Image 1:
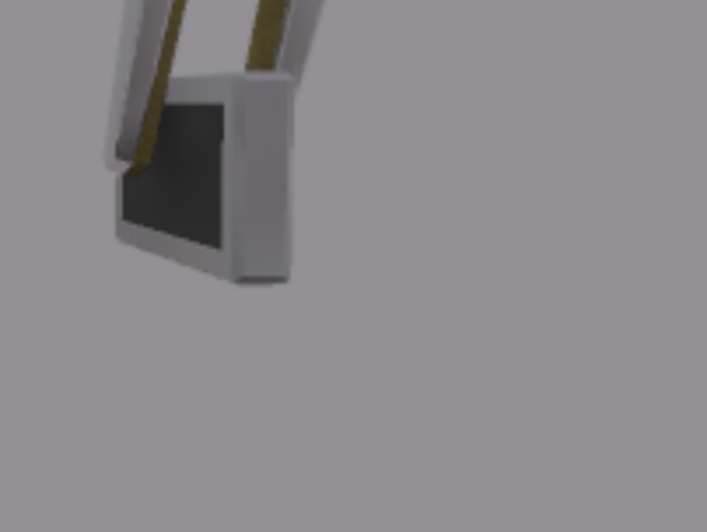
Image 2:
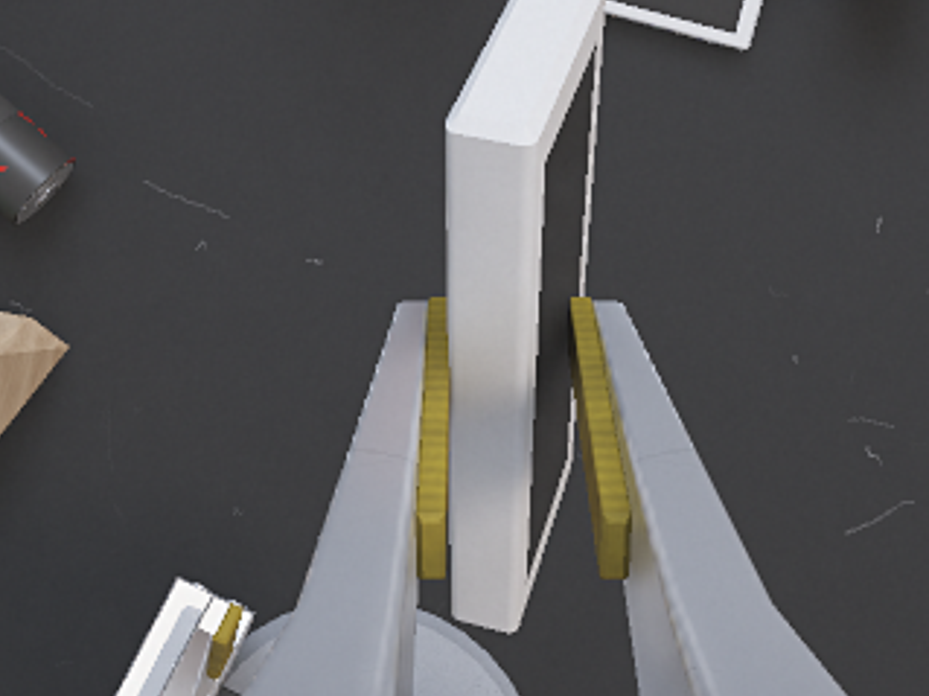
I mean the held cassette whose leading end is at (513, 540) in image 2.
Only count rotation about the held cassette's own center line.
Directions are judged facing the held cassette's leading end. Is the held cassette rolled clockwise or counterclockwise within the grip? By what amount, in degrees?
counterclockwise, 17°

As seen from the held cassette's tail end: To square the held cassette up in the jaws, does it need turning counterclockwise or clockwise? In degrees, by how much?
counterclockwise, 17°
